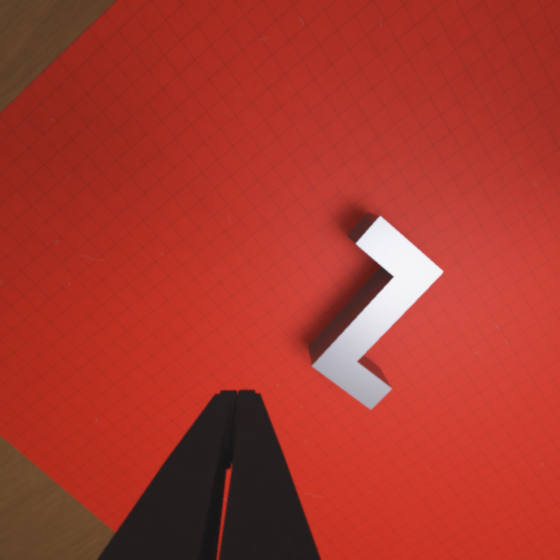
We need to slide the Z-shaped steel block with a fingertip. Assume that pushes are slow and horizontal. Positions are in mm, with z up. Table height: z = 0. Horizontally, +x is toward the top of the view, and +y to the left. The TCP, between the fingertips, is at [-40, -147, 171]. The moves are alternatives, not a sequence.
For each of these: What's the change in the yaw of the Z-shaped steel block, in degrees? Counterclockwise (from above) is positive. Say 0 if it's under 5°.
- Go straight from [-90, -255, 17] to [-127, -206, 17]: -19
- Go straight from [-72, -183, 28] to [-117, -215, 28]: 25
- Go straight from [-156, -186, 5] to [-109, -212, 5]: 0
